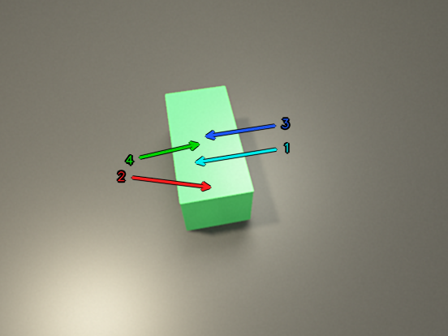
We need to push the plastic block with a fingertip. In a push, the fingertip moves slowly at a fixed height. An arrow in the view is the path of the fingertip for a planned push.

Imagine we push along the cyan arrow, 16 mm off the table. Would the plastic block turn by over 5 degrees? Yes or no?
No
